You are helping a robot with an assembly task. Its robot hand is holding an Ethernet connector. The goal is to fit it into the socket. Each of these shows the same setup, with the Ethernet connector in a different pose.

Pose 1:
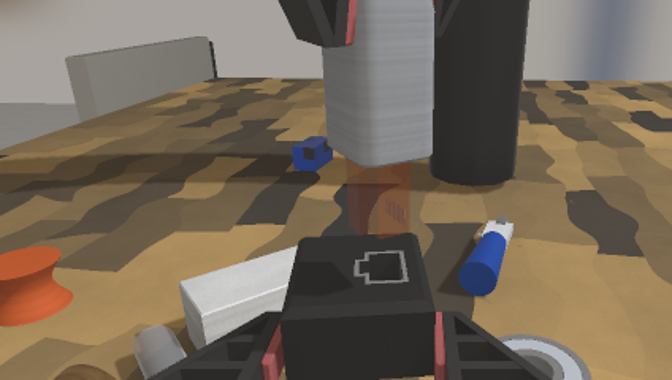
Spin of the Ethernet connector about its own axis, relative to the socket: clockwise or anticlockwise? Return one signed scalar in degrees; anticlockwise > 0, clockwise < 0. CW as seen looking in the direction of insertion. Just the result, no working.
25
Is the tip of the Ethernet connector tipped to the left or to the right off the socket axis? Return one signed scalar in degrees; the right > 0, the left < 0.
0
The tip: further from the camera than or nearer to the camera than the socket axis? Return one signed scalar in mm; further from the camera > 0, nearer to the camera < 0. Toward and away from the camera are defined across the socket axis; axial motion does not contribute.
-6
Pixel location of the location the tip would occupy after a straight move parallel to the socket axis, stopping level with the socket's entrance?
[381, 279]

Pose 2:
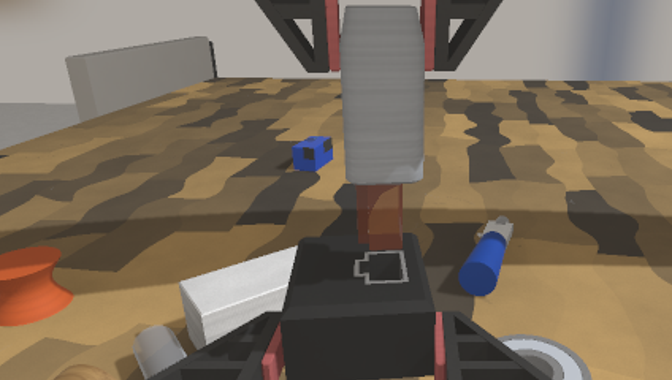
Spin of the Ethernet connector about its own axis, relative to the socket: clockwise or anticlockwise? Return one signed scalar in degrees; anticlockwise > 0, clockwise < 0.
0
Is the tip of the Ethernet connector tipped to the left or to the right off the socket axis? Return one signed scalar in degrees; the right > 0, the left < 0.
0
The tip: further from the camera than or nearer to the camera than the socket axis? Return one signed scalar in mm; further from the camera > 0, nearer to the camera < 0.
0
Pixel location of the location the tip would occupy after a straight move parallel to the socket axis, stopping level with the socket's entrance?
[385, 266]

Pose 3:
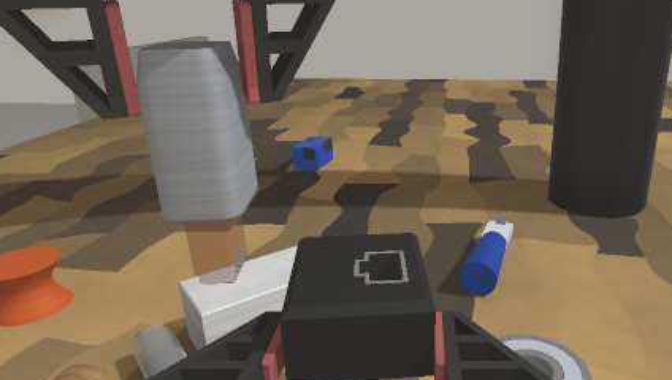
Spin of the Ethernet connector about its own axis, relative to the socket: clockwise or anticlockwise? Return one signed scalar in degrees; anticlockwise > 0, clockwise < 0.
-2
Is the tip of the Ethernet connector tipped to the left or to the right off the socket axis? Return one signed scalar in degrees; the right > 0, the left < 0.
1
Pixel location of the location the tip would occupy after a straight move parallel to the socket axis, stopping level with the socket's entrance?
[225, 270]

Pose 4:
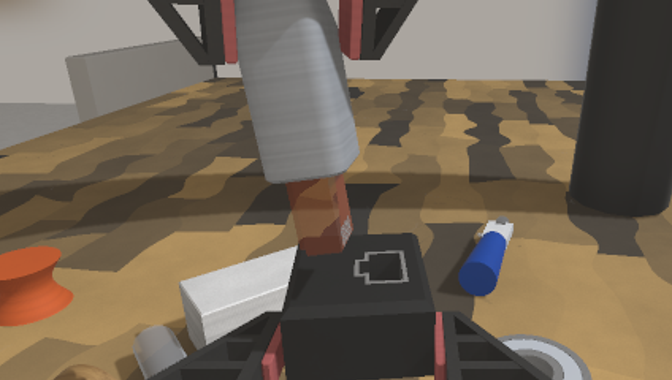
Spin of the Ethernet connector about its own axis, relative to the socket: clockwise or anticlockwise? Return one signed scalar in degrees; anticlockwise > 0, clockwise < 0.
-9
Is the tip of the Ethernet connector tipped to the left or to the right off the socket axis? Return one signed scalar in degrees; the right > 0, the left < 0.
8
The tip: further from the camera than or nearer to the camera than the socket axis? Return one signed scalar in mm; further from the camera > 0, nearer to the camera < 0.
-6
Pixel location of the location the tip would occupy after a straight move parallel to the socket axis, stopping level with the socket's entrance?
[334, 284]

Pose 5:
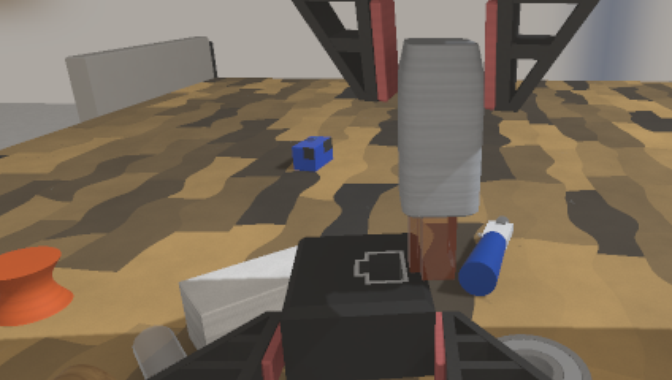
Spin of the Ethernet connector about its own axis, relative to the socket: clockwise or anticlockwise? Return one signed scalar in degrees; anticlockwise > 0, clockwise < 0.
-1
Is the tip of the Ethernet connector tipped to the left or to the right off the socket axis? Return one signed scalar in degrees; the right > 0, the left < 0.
0
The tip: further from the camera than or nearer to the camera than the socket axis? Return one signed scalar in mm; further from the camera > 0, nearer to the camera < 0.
-2
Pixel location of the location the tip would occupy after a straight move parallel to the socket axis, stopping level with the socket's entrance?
[435, 270]

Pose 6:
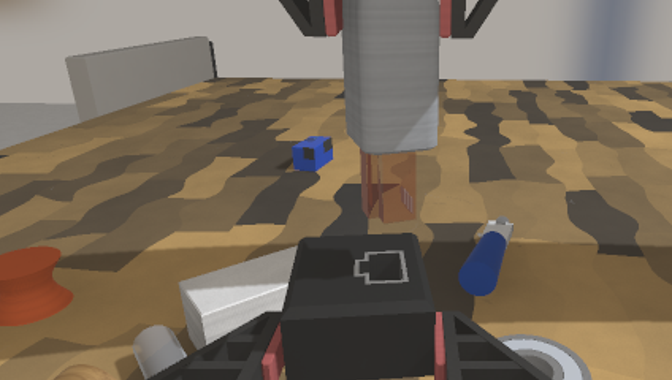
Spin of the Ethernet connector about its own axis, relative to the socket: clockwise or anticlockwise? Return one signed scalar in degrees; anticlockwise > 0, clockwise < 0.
14
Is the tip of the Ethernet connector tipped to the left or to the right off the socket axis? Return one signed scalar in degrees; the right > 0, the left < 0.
0
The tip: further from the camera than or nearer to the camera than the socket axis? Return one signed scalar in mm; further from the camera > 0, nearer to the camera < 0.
0
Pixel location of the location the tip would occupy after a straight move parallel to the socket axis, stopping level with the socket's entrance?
[392, 265]

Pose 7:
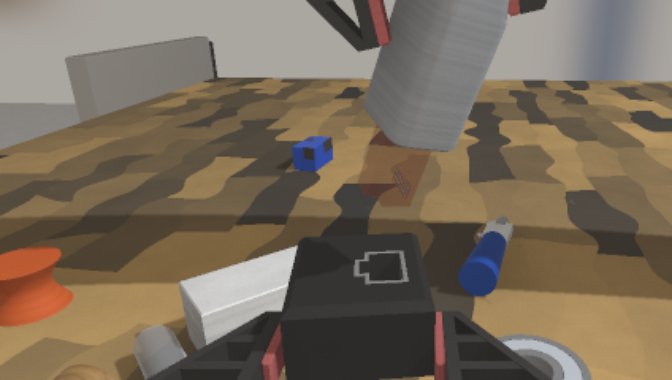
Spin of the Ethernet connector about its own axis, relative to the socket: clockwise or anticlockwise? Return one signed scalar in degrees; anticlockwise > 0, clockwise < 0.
22
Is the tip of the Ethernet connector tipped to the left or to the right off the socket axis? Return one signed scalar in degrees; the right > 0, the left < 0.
-18
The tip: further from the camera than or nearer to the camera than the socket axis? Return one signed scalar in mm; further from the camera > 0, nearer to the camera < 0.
4
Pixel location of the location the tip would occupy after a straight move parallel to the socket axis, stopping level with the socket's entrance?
[385, 257]
